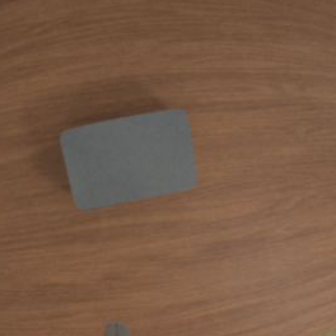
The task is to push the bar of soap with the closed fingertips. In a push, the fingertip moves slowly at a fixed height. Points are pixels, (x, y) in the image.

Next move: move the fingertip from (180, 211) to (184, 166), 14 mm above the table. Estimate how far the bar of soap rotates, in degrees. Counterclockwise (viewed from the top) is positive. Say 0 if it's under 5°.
20

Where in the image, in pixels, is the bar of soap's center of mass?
(129, 157)

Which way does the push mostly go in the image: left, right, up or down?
up
